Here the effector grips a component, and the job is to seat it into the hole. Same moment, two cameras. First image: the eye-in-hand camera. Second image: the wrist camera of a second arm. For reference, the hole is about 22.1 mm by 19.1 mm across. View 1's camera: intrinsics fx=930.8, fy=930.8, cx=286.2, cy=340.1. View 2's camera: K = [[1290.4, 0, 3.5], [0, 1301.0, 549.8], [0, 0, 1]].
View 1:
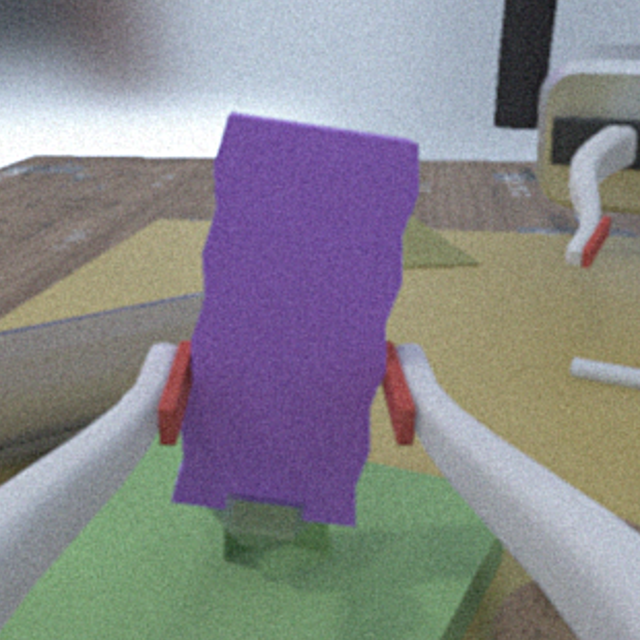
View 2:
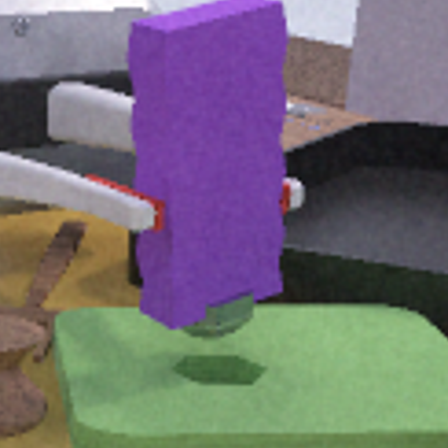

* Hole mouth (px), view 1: [278, 541]
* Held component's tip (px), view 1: [258, 532]
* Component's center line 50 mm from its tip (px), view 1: [304, 239]
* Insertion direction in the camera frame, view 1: [0.00, 0.94, 0.33]
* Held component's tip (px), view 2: [211, 328]
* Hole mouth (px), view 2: [219, 369]
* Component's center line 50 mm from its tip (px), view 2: [208, 100]
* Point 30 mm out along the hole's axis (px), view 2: [230, 232]
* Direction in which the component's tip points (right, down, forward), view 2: [0.10, 0.82, 0.57]
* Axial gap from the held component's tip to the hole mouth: 6.6 mm
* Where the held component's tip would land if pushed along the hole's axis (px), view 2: [209, 356]
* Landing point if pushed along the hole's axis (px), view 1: [259, 566]

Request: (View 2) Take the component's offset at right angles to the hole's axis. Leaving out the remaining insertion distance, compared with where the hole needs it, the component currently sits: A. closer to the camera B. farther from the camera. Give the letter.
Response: B

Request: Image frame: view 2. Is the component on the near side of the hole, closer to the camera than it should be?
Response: No

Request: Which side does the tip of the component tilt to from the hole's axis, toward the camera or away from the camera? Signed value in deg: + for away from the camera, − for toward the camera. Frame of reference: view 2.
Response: 8

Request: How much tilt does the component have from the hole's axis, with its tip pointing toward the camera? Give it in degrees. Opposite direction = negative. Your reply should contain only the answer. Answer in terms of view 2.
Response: -8

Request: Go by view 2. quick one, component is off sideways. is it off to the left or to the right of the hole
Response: to the left

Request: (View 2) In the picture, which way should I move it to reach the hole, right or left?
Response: right

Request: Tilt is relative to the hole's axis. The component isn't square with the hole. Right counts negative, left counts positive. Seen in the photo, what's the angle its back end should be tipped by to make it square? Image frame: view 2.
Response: -5°

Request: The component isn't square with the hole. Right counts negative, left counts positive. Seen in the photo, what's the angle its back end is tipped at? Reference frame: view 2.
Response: 5°
